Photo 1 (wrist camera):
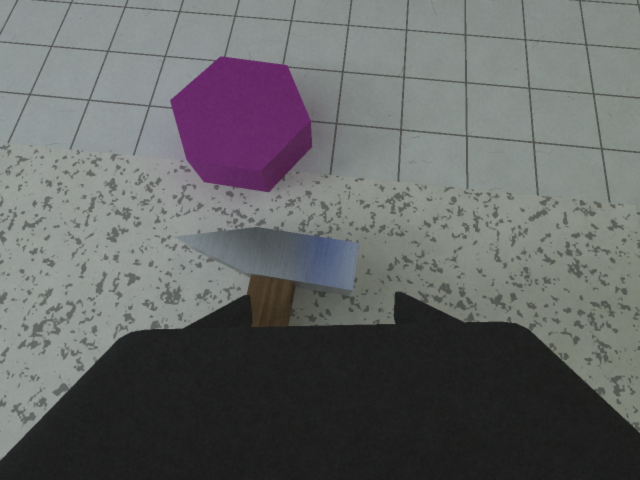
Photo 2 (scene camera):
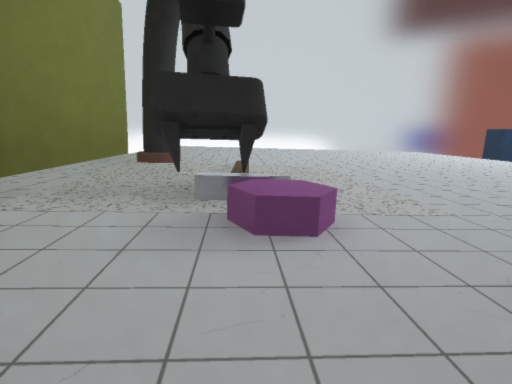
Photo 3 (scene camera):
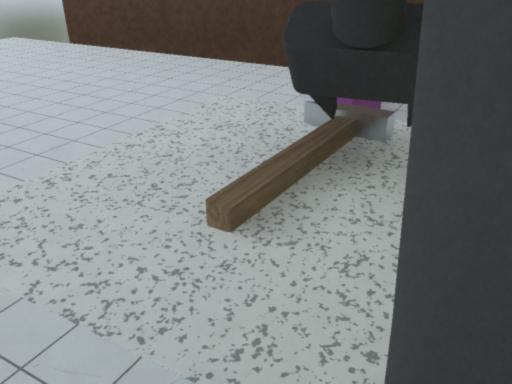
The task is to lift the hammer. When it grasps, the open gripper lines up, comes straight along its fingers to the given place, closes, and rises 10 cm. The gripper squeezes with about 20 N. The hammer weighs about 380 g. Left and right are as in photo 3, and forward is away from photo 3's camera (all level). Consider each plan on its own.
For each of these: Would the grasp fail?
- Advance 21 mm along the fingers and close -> Yes
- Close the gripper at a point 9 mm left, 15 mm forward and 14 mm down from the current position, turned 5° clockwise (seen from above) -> No
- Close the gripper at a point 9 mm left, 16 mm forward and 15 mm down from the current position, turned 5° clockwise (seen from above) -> No
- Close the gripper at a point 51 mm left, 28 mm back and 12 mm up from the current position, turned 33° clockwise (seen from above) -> Yes
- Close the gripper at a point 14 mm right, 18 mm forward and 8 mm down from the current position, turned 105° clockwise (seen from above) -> No
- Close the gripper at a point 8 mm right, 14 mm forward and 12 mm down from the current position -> Yes
